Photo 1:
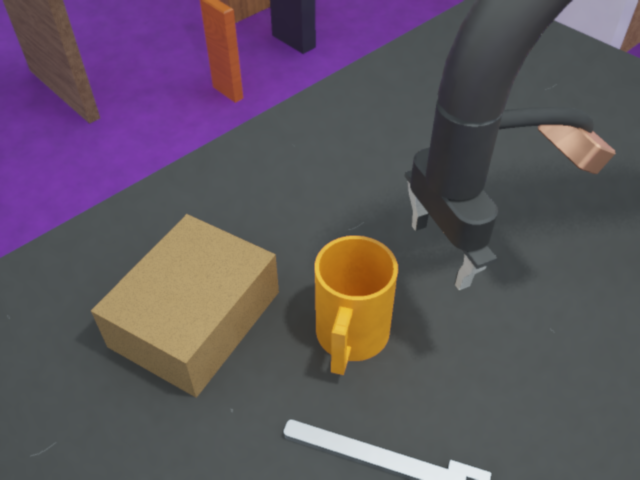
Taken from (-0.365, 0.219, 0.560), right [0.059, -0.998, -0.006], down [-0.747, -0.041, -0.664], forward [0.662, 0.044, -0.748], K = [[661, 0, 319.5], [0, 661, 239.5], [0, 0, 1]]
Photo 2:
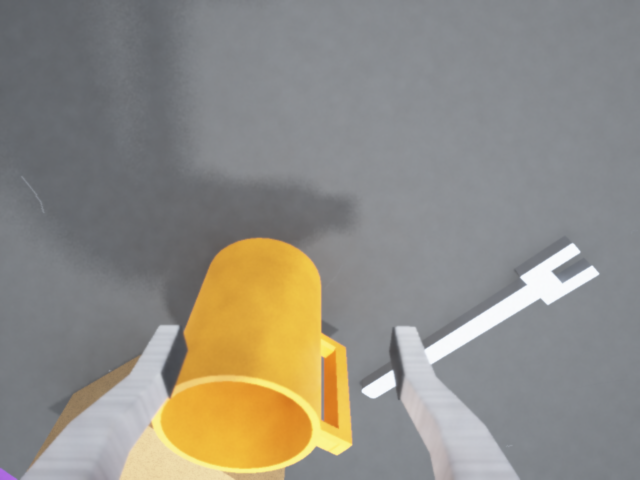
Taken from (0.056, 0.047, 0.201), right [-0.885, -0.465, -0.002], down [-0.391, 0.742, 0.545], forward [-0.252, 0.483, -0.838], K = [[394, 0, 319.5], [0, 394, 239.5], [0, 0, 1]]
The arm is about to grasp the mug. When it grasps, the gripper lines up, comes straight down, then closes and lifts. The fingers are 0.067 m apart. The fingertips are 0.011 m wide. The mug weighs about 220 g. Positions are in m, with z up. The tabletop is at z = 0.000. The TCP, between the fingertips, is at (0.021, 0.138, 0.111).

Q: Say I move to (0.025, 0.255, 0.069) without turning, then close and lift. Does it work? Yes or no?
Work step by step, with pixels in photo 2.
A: Open fingertips: (136, 409) and (256, 410)
Their height above the table: 0.069 m
Way in: a finger hits the mug at (248, 468).
Answer: No
